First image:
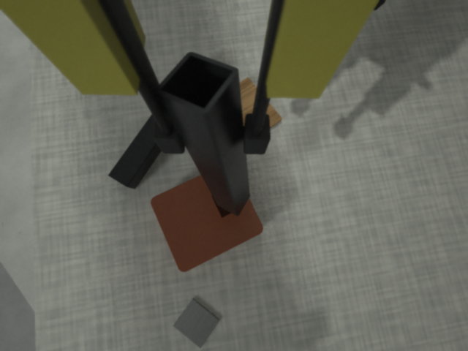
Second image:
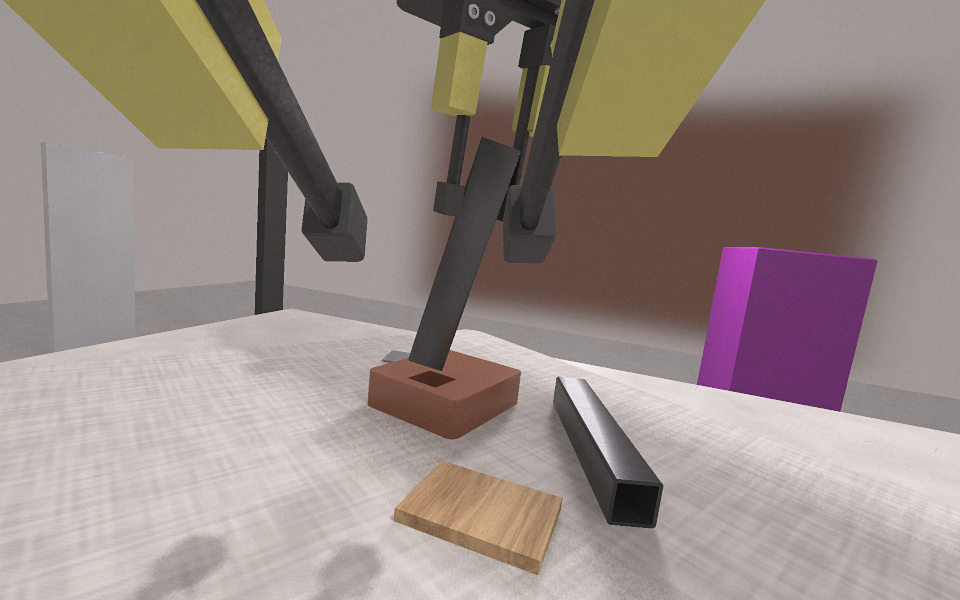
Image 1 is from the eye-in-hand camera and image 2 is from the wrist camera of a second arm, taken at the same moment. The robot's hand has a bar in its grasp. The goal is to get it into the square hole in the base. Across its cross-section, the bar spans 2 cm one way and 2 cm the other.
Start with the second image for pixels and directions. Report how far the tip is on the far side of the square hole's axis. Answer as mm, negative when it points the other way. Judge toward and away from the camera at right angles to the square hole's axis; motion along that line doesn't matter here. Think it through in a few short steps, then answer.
Tip at (427, 358), square hole at (432, 378)
Gap along the axis ≈ 12.9 mm
Pushed straight in, it lands at (425, 379)
Its miss has a component of 1.6 px closer to the camera
Scale that way ≈ 0.58 px/mm
Offset = 1.6 / 0.58 = 2.8 mm
Final answer: -2.8

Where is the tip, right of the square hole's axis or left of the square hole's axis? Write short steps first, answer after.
Tip at (427, 358), square hole at (432, 378)
Gap along the axis ≈ 12.9 mm
Pushed straight in, it lands at (425, 379)
Its miss has a component of 7.2 px left
Scale that way ≈ 1.72 px/mm
Offset = 7.2 / 1.72 = 4.2 mm
Final answer: Left

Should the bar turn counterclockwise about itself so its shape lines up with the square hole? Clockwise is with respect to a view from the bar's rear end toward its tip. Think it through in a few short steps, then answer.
Across its tip, its midline runs from (410, 352) to (443, 363)
Matched to the square hole, that would run from (414, 349) to (439, 366)
So it's rolled about 34° counterclockwise
Final answer: No

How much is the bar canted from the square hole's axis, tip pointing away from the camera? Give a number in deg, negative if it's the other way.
+10

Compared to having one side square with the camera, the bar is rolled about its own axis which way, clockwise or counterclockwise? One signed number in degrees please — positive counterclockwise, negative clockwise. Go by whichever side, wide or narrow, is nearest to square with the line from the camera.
+2

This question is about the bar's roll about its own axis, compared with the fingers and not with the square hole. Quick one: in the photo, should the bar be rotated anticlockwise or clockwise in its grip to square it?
It should be rotated anticlockwise in its grip.

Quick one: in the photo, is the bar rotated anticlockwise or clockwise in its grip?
It's rotated clockwise in its grip.

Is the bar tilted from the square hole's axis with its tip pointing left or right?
Left

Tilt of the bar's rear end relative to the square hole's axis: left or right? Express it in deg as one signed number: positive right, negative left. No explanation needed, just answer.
+12
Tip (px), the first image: (233, 200)
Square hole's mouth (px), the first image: (227, 201)
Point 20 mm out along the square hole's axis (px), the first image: (227, 200)
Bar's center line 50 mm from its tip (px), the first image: (225, 174)
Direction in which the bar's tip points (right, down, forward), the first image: [0.08, 0.41, 0.91]
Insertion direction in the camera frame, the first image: [-0.04, 0.17, 0.98]
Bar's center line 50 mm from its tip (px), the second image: (454, 279)
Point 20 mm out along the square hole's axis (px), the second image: (435, 345)
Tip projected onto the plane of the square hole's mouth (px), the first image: (233, 200)
